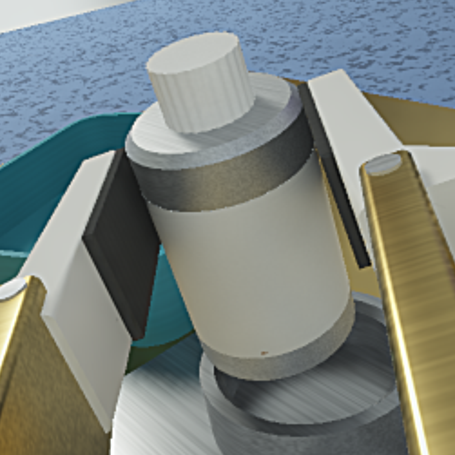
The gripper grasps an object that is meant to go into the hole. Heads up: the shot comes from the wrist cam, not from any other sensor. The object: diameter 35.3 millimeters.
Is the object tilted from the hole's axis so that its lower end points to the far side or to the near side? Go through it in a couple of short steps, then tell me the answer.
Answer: If it were straight, the object would be seen about 55° from end-on
It's seen about 49° from end-on
Its tail end leans 55 - 49 = 6° to the near side, so its lower end points to the far side
So: Far side
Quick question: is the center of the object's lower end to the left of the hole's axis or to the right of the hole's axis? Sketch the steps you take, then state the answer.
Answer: Lower end at (278,326), hole at (310,352)
Gap along the axis ≈ 7.8 mm
Pushed straight in, it lands at (283,354)
Its miss has a component of 26.6 px left
Scale that way ≈ 4.38 px/mm
Offset = 26.6 / 4.38 = 6.1 mm
So: Left
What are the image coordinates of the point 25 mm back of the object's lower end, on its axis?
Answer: (250,238)
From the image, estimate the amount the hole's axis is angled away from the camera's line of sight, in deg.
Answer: 53 degrees
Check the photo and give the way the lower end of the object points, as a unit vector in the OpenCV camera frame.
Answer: [0.27, 0.84, 0.47]
